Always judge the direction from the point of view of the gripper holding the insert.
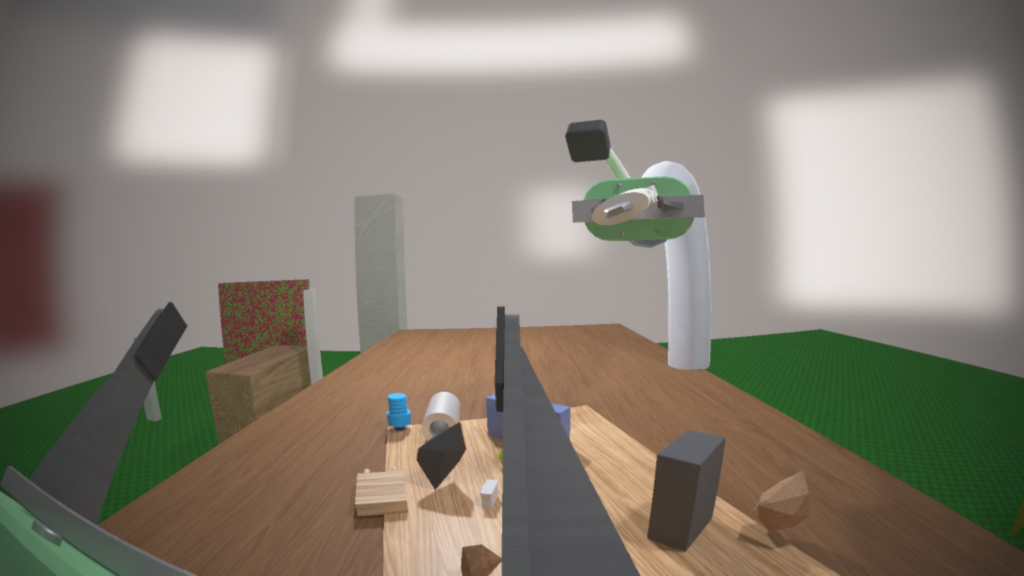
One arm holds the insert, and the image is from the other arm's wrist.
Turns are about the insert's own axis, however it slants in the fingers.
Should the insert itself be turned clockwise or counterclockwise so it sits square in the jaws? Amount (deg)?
Counterclockwise, 18 deg
